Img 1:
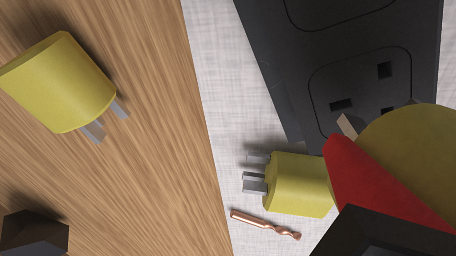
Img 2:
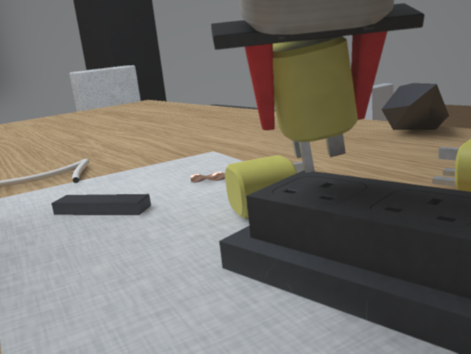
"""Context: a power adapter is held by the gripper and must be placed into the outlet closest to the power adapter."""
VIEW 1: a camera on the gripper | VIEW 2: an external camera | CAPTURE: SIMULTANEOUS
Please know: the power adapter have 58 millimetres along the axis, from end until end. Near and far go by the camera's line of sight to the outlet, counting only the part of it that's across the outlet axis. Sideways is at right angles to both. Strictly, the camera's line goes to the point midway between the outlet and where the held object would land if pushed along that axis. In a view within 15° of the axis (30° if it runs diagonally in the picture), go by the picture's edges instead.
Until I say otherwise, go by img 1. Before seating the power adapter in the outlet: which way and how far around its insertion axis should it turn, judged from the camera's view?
counterclockwise 43°
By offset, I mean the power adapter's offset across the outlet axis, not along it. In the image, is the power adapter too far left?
Yes
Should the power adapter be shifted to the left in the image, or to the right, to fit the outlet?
It should be shifted to the right.
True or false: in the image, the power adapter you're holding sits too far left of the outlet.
True
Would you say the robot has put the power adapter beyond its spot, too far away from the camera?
No
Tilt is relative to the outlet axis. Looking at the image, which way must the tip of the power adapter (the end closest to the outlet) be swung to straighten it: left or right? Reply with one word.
right
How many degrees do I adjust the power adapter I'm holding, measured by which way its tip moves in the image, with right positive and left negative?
9°
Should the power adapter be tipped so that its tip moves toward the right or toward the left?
Its tip should move toward the right.
